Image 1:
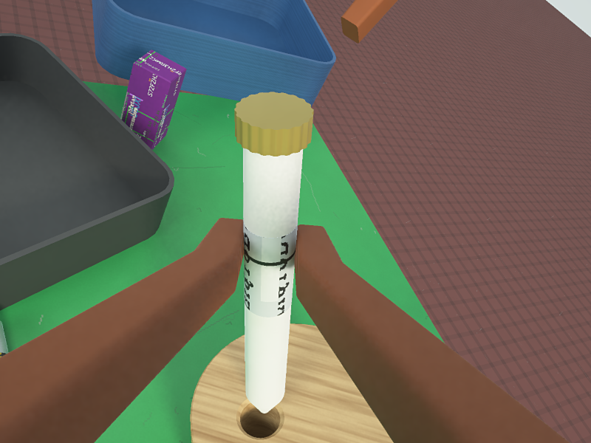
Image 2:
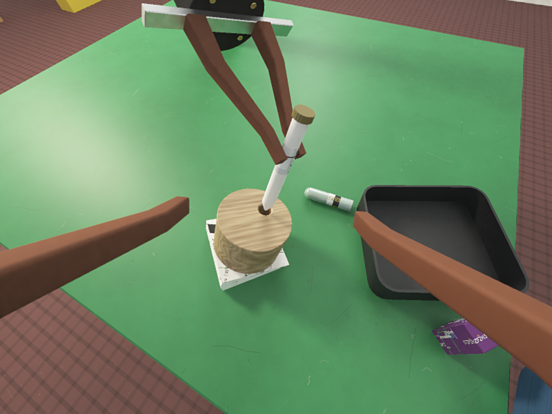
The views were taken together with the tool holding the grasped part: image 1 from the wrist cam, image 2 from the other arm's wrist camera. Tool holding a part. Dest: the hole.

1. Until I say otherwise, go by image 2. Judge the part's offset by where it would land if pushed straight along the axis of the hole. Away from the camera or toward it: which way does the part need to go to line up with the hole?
away
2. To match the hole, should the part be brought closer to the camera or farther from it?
Farther
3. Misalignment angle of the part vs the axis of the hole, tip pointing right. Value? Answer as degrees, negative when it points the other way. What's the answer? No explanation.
-1
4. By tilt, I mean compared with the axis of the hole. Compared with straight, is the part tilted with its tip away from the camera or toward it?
It's tilted with its tip toward the camera.
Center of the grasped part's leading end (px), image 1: [264, 408]
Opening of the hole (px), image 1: [260, 416]
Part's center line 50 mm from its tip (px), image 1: [267, 305]
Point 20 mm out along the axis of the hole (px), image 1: [263, 380]
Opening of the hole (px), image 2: [265, 209]
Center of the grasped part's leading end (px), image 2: [265, 209]
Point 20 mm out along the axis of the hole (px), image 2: [270, 196]
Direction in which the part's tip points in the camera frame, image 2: [-0.29, 0.63, 0.72]
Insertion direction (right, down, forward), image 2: [-0.28, 0.61, 0.74]
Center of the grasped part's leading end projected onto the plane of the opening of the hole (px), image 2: [265, 210]
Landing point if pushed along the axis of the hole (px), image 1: [264, 413]
